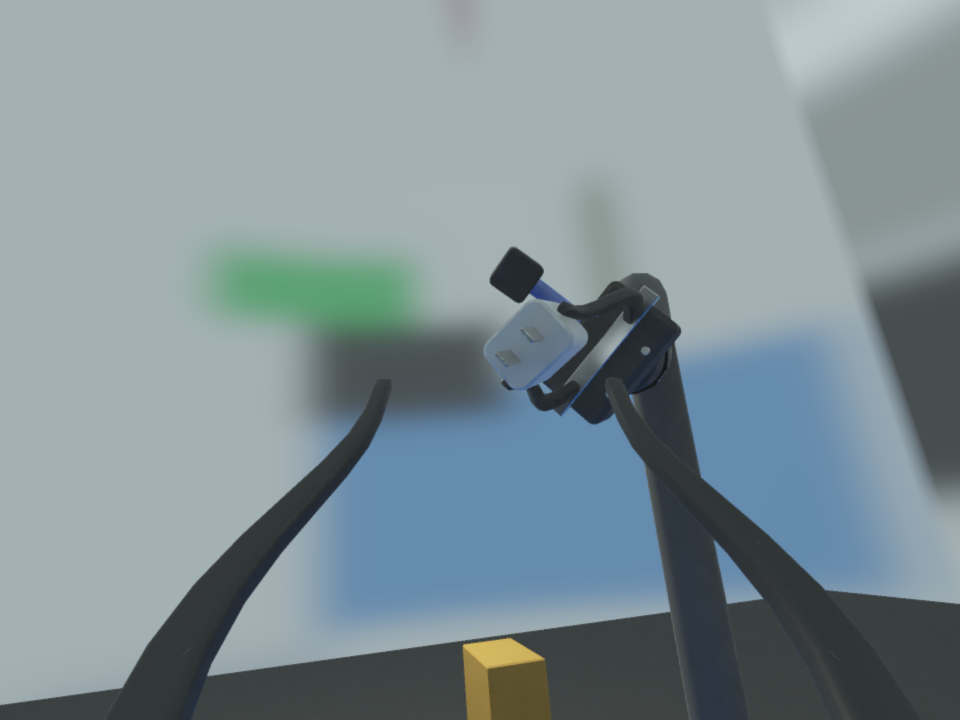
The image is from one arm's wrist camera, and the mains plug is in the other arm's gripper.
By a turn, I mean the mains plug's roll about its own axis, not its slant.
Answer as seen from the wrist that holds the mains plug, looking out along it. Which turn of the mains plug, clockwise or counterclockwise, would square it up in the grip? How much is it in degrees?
clockwise, 9°

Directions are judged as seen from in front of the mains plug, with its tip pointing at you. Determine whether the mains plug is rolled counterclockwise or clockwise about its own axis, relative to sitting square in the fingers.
clockwise

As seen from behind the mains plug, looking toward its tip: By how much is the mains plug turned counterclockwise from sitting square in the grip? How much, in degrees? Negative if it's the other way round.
+9

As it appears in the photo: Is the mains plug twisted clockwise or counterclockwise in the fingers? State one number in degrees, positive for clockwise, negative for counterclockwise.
+9
